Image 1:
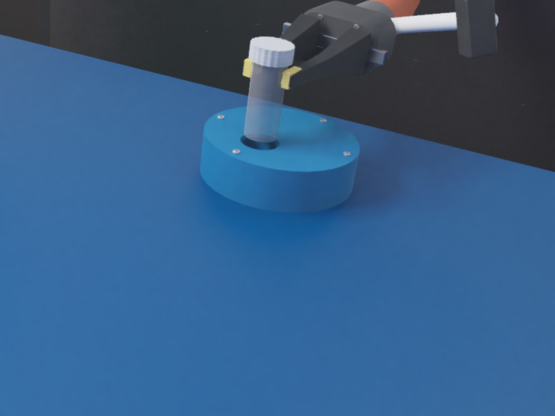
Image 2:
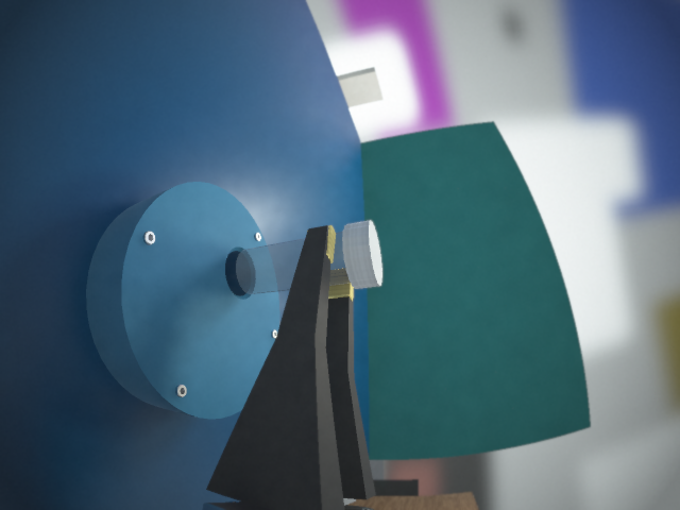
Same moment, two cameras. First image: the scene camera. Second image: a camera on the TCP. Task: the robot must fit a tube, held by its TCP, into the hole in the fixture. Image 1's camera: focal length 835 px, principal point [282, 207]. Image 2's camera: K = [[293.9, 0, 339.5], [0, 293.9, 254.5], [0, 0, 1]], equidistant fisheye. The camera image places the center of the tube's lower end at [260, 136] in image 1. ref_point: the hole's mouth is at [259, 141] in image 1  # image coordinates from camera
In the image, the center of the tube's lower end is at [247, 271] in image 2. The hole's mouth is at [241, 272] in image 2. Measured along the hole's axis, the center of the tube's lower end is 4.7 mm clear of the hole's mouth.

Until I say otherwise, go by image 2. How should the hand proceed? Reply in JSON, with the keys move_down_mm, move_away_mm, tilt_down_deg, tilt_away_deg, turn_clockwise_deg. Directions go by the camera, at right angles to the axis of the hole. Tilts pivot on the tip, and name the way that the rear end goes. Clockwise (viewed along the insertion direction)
{"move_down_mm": 0.1, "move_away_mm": 0.0, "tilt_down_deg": 0, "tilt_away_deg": 0, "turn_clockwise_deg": 0}
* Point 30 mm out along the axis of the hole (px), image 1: [264, 105]
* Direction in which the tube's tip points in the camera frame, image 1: [-0.13, 0.87, 0.47]
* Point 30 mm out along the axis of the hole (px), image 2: [286, 266]
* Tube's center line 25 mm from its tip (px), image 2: [286, 266]
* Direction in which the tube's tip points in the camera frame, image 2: [-0.95, 0.14, 0.27]
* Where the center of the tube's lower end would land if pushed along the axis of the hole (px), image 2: [241, 272]
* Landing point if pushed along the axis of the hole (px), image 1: [259, 141]
